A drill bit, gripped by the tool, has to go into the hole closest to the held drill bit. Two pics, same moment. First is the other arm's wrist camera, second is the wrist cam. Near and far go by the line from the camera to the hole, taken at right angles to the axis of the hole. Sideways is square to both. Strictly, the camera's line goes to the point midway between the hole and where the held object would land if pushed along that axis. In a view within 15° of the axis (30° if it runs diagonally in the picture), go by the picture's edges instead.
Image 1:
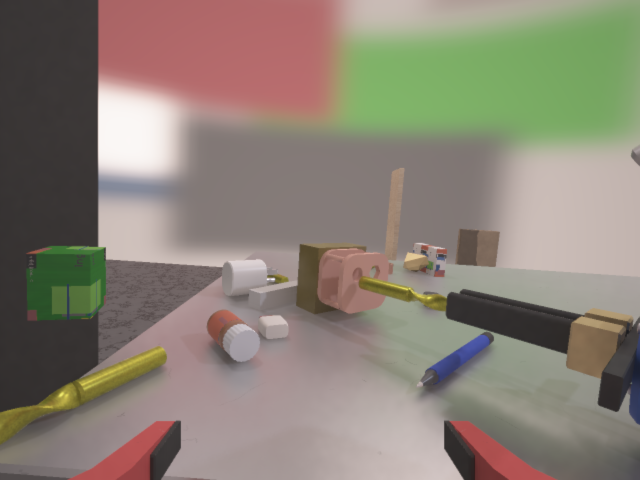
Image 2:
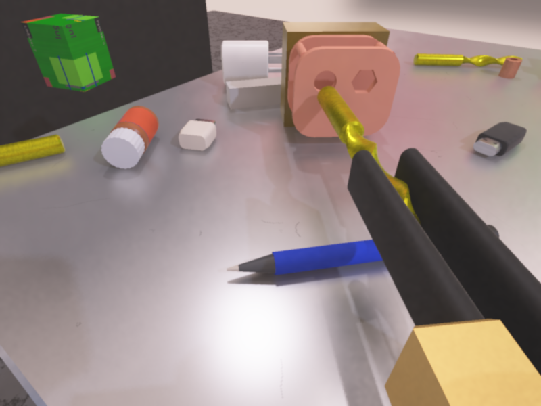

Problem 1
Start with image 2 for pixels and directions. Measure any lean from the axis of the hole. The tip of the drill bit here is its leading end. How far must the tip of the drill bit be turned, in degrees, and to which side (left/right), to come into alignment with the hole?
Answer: 2 degrees, right
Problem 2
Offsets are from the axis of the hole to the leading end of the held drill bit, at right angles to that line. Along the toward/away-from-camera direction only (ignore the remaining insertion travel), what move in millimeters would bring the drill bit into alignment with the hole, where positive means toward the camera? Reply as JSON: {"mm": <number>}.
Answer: {"mm": 5.0}
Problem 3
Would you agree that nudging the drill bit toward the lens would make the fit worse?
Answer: No
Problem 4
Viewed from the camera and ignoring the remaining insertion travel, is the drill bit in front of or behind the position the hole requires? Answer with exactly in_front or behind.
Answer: behind
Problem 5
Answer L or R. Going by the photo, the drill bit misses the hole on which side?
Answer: L
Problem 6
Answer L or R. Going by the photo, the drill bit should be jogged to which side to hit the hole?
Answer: R
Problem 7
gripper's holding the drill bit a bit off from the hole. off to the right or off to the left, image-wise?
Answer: to the left
